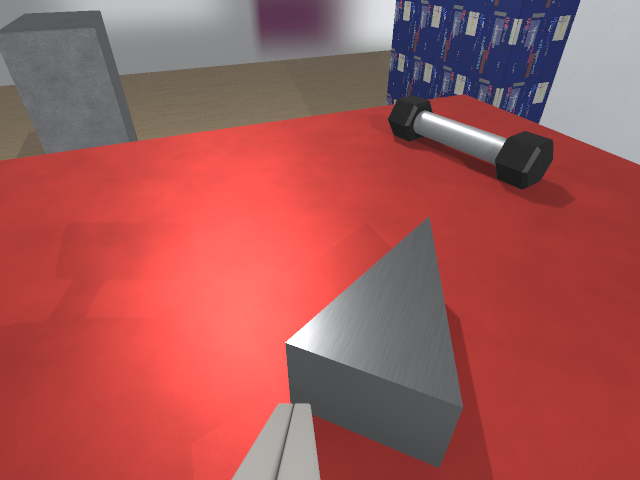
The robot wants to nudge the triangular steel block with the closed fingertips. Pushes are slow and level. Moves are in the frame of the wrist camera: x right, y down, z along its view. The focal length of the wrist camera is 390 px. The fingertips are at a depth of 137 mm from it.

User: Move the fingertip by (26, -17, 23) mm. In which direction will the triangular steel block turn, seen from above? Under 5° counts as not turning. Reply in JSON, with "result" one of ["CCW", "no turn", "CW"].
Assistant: {"result": "no turn"}

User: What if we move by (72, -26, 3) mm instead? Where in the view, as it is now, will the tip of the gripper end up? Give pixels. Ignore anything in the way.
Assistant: (494, 342)

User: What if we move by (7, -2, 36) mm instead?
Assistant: (316, 376)

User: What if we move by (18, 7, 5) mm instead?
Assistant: (343, 431)

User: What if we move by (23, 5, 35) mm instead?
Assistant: (350, 393)

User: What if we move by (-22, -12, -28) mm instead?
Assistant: (206, 421)

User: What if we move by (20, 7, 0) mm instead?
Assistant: (351, 437)

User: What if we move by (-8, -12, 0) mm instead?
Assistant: (272, 383)
